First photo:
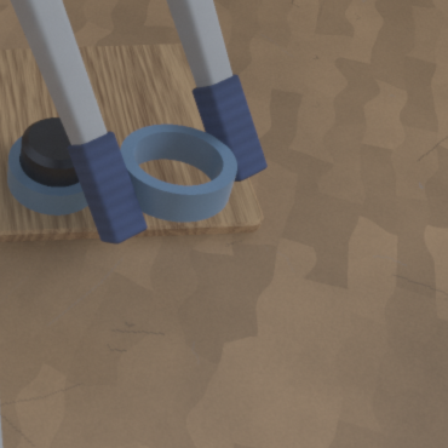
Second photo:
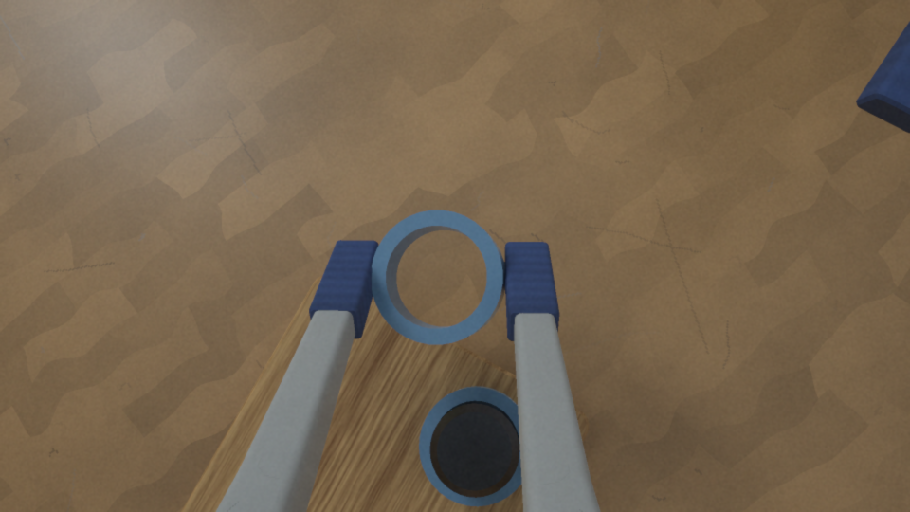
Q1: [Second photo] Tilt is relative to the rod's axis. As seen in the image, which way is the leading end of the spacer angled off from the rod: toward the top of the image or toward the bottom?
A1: top

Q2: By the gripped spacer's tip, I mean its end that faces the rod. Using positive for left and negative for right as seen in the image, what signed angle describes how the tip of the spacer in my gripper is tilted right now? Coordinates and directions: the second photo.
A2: -5°

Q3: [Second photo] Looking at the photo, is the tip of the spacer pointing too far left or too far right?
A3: It's pointing too far right.

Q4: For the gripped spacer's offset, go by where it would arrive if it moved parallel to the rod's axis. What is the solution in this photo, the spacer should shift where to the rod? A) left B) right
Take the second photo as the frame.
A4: B

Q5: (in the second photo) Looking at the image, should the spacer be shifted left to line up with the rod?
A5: No

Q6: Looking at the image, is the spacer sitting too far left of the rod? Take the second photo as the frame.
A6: Yes

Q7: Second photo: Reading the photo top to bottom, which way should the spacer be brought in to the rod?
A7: Toward the bottom
